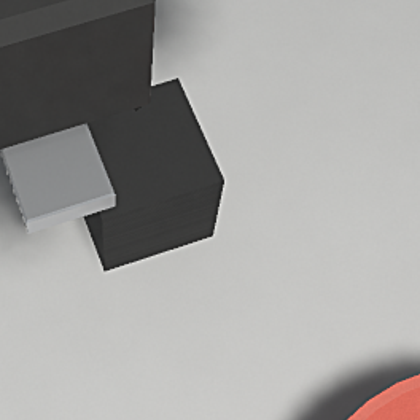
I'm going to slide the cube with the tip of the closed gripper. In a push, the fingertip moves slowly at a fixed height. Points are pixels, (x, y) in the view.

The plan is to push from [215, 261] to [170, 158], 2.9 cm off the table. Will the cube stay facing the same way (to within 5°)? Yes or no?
No
